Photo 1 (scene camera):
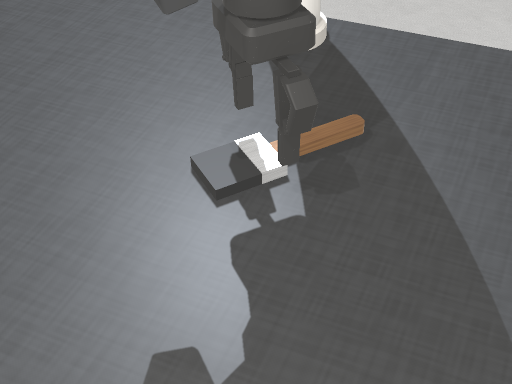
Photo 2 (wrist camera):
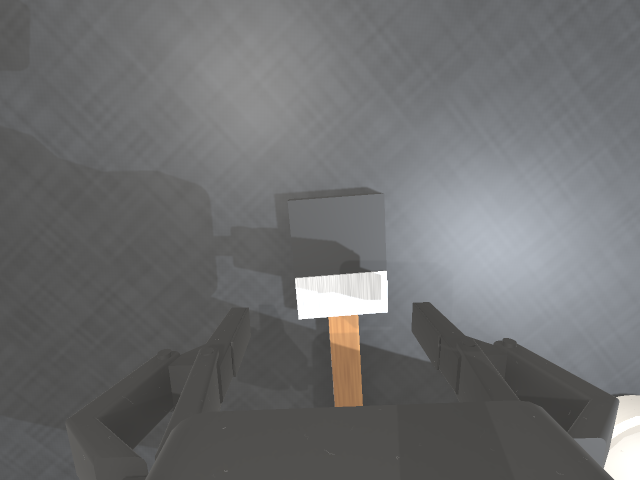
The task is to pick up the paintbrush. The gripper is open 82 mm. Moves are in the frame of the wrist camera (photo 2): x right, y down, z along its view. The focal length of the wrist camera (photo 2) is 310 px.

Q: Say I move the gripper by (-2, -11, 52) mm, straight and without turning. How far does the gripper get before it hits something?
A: About 42 mm

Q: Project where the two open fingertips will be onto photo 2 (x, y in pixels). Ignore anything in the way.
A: (265, 284) and (386, 281)
